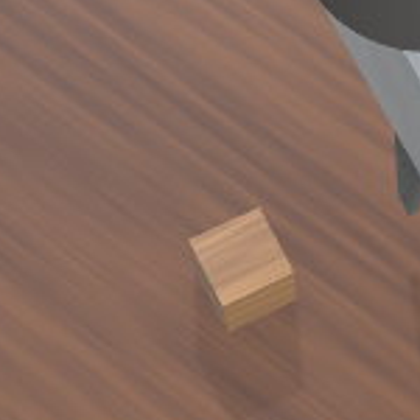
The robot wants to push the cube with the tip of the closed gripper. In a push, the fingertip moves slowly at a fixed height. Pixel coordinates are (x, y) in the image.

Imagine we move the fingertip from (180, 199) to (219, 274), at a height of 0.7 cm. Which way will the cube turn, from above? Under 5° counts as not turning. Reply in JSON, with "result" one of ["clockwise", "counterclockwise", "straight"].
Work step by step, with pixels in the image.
In the image, it goes mostly down.
The center of mass is at (243, 270). Projected to the push's height, it's at (244, 276).
The push's line passes left of the center of mass.
Pushing down, left of the center of mass, turns it counterclockwise.
Answer: {"result": "counterclockwise"}
